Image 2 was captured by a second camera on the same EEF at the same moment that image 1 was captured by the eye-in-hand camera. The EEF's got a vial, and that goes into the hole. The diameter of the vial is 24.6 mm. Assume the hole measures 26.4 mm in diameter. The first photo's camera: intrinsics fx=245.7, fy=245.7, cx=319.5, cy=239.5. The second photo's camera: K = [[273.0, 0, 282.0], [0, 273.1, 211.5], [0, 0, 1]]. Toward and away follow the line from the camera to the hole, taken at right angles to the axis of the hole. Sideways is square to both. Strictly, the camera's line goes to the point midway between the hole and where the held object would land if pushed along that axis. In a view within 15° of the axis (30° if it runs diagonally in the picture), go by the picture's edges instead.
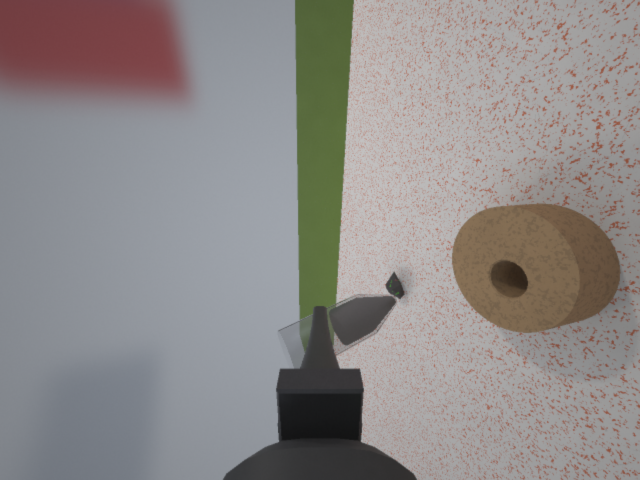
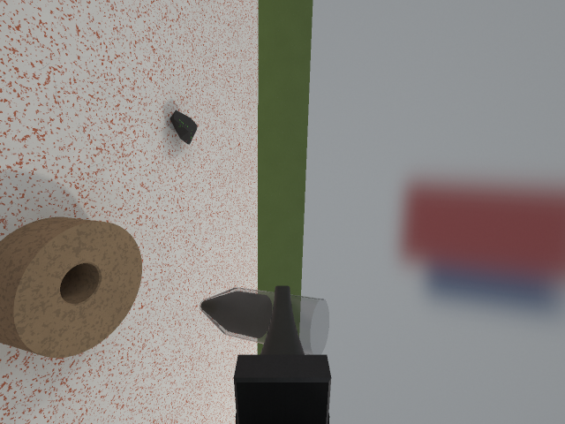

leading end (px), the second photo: (203, 305)
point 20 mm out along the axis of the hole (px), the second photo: (105, 288)
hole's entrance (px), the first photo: (506, 279)
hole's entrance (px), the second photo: (82, 283)

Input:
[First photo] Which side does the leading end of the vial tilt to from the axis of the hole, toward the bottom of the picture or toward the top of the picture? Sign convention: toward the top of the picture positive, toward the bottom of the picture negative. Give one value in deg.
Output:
14
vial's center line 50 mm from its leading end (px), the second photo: (279, 319)

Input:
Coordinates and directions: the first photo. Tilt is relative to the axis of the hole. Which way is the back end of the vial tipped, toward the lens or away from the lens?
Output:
Toward the lens

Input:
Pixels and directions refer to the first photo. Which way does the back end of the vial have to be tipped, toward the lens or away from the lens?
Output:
Away from the lens

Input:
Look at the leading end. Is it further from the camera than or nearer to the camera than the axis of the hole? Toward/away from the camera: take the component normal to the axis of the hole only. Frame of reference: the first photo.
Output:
further

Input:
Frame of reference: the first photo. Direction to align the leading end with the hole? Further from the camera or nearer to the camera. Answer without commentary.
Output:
nearer
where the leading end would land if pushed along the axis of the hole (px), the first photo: (505, 279)
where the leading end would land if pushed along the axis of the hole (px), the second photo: (83, 281)
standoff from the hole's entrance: 90.7 mm
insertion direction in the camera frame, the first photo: [0.96, -0.09, 0.27]
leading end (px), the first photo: (393, 299)
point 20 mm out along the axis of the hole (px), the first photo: (484, 283)

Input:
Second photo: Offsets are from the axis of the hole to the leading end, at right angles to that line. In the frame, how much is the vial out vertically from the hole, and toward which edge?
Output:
1.3 mm, toward the top edge

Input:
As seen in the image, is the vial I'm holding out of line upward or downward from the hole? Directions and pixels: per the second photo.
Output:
upward

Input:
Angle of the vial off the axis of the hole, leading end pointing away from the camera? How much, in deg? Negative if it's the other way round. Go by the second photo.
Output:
14

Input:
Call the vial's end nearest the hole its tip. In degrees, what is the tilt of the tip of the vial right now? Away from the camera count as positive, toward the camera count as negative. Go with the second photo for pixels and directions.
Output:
+14°
